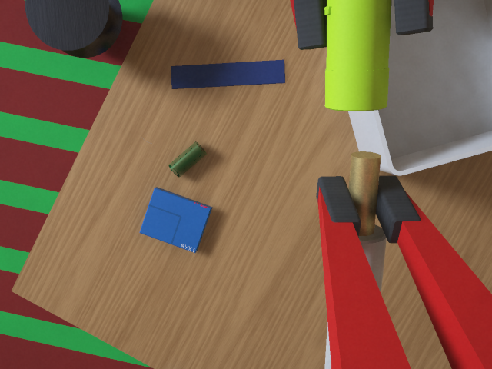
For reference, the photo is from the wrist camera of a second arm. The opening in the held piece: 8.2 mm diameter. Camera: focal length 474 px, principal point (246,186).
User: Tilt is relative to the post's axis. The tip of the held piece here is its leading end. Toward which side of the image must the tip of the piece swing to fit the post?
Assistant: Left
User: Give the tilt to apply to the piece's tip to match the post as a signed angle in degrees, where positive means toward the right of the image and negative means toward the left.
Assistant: -2°
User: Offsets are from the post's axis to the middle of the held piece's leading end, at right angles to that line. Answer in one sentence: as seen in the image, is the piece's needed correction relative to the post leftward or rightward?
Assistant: Its needed correction is rightward.
